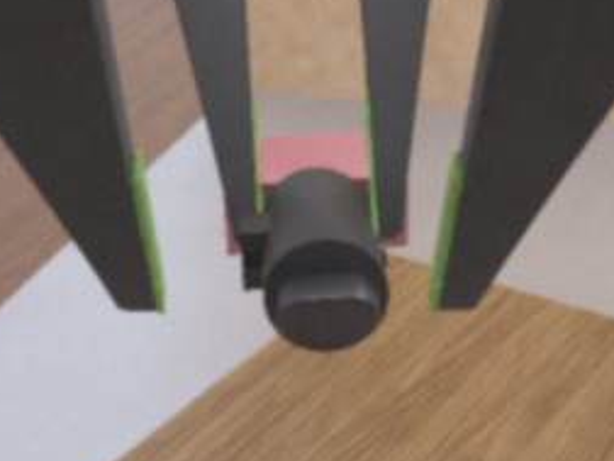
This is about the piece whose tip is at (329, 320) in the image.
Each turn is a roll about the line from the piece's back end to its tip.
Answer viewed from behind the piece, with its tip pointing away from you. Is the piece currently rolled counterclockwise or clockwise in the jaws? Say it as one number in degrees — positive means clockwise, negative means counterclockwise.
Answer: 0
